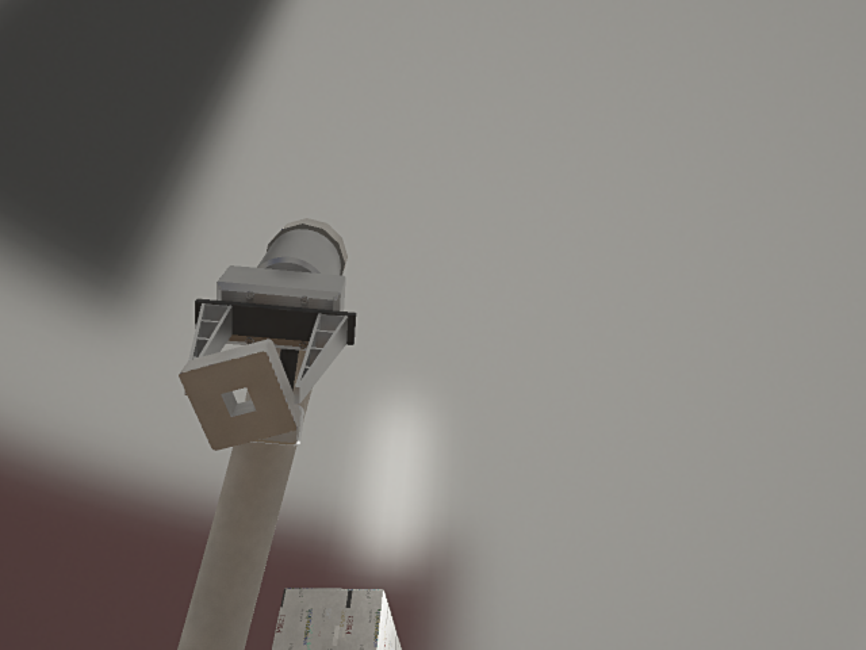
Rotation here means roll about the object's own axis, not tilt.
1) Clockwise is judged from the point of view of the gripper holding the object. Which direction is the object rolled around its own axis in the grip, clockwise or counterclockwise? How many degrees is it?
Clockwise, 21 degrees
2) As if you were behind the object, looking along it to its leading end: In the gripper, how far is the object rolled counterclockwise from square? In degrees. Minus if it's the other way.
-21
